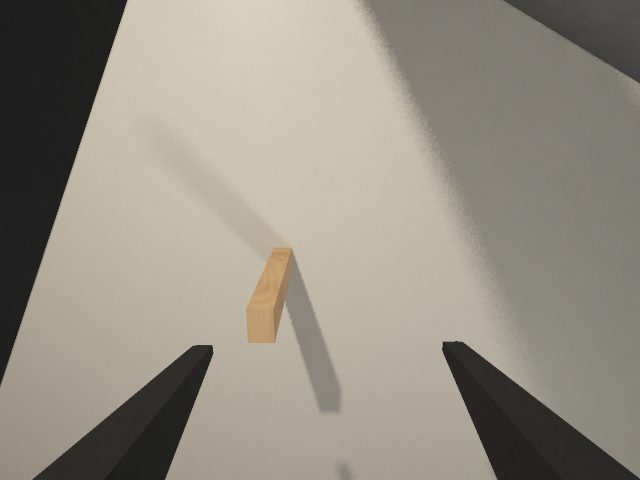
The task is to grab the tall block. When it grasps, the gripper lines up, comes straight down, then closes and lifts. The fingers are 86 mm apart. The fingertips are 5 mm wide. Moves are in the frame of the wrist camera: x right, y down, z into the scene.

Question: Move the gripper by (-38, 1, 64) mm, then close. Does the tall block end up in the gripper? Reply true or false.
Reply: true

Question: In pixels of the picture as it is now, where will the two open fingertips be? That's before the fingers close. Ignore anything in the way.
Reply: (176, 317) and (333, 314)

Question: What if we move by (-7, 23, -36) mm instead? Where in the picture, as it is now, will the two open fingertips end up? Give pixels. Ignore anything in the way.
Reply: (149, 469) and (457, 466)

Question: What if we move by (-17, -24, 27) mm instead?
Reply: (191, 279) and (383, 275)
